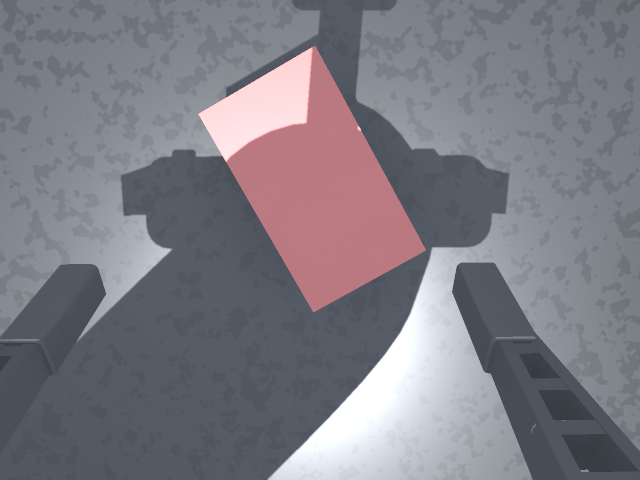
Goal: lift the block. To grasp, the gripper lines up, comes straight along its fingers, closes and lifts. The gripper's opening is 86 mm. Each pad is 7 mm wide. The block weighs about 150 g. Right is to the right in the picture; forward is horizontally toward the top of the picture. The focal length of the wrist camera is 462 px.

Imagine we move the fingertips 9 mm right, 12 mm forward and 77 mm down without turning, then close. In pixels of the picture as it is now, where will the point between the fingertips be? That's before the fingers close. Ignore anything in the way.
(316, 213)

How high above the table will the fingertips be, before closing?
16 mm

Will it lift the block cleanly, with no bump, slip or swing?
Yes.

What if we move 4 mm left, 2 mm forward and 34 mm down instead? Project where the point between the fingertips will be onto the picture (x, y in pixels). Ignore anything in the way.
(274, 252)

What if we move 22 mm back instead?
(279, 365)

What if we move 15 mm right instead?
(339, 279)
